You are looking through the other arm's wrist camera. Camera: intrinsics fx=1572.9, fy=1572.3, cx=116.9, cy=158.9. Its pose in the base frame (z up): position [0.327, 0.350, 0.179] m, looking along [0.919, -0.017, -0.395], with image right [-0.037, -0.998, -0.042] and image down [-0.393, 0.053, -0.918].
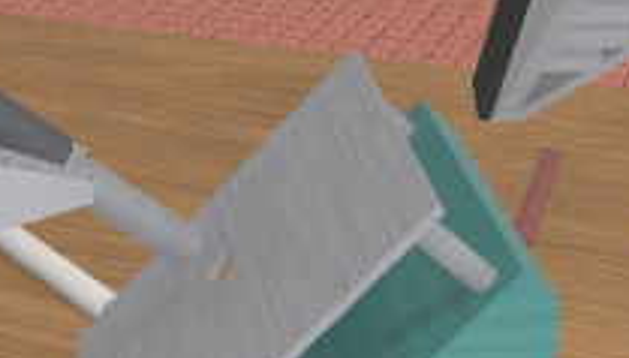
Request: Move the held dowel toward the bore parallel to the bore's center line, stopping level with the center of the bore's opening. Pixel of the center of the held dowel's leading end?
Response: [219, 270]

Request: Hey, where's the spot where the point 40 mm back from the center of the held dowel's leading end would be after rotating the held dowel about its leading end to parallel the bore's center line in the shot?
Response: [25, 120]

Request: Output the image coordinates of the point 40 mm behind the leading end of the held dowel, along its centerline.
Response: [14, 135]

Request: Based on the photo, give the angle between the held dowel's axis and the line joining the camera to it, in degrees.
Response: 69.6°

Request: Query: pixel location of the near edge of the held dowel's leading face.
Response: [196, 253]

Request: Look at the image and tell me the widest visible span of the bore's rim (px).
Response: 43 px

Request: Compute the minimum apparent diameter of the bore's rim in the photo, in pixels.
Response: 16 px

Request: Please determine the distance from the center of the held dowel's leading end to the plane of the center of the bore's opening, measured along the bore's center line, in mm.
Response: 7.2 mm

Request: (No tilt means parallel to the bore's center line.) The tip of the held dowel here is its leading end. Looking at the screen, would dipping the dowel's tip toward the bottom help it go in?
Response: Yes

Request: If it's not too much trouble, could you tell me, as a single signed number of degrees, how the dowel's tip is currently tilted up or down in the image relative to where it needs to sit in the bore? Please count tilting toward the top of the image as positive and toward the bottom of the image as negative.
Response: +4.8°

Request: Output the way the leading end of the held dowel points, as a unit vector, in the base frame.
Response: [0.02, -0.78, -0.62]

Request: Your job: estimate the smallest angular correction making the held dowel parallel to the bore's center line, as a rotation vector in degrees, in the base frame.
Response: [5, 1, -1]

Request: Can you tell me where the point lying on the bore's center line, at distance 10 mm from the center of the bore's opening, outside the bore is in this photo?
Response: [179, 240]

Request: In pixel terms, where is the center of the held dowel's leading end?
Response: [191, 248]

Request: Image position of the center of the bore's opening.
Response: [219, 270]

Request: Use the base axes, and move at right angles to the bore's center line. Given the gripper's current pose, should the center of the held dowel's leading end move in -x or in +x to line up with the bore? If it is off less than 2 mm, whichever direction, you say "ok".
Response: ok
